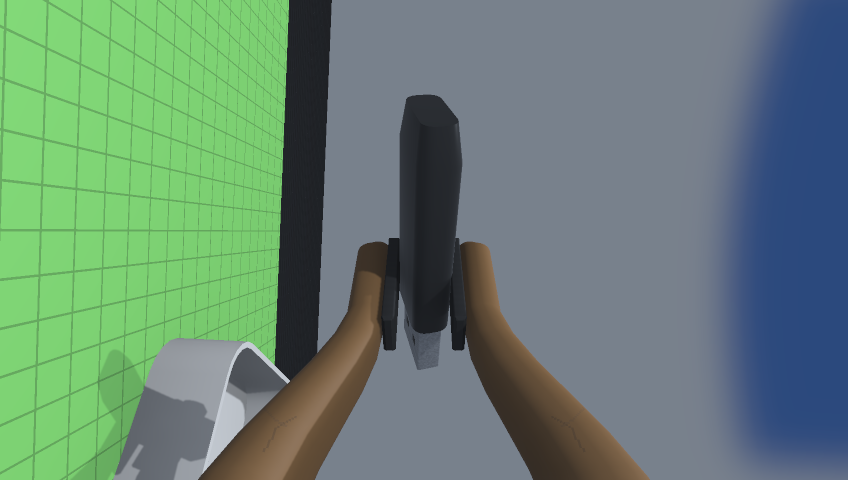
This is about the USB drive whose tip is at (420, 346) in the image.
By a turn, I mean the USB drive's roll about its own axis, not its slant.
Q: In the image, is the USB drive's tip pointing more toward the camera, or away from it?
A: away
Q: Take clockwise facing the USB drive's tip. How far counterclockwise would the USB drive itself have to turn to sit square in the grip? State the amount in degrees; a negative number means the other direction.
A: 15.1
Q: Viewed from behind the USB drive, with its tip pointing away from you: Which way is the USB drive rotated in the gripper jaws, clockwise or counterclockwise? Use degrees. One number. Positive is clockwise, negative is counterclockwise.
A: -15.1
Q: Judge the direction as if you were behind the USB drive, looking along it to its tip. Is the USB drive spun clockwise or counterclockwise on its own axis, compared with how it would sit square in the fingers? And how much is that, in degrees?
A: 15.1 degrees counterclockwise
